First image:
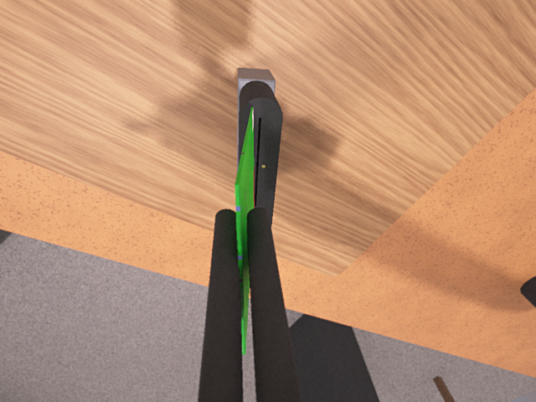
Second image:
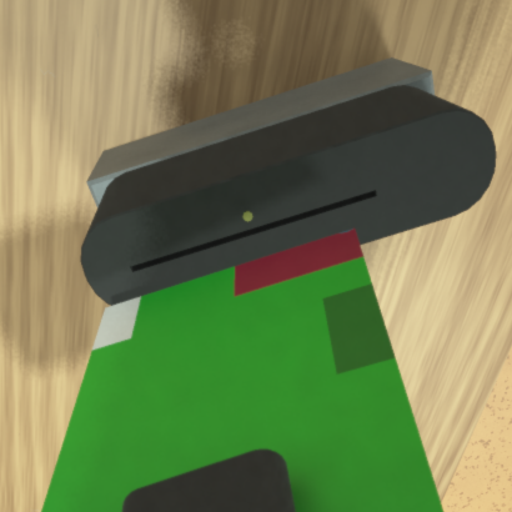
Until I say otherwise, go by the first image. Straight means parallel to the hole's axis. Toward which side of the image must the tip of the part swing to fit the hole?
Left
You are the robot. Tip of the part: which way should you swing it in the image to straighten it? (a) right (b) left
b
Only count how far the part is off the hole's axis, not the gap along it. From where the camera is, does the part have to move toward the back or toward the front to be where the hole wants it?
back
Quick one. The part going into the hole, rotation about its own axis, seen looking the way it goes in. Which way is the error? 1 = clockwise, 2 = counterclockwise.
2
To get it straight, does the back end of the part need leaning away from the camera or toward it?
Away from the camera
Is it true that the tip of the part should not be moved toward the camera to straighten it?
No
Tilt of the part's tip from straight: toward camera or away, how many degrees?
Away, 6°
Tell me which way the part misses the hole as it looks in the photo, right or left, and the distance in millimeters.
Left, 1.9 millimeters
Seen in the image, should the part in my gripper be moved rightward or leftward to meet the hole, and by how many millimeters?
Rightward, 1.9 mm
